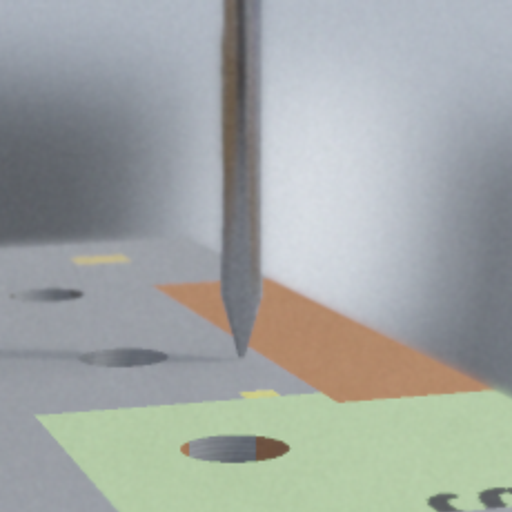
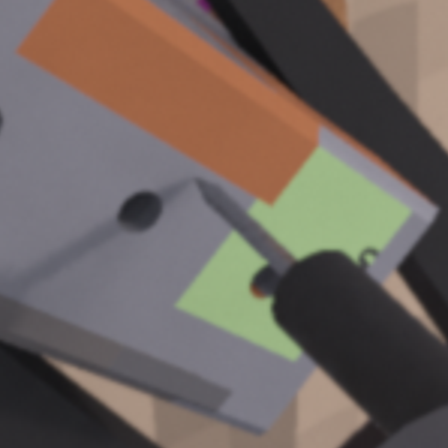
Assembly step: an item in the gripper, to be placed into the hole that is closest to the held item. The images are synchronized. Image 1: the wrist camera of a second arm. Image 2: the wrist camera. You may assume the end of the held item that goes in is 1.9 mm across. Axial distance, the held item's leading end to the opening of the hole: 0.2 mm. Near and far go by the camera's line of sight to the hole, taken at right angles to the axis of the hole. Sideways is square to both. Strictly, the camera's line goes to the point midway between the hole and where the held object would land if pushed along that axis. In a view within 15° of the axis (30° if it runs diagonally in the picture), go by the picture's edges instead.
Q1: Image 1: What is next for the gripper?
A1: Shift the item 5.6 mm left and 1.0 mm away from the camera. Then guide it straight in.
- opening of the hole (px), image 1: x=123, y=357
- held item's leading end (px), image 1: x=241, y=357
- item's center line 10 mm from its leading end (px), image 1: x=241, y=139
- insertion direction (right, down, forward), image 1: [0.02, 0.95, 0.31]
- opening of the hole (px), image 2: x=140, y=212
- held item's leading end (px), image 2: x=195, y=178
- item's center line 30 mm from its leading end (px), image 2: x=398, y=372
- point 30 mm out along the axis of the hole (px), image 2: x=339, y=413
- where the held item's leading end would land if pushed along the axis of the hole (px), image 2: x=195, y=177
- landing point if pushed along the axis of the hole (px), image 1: x=241, y=360
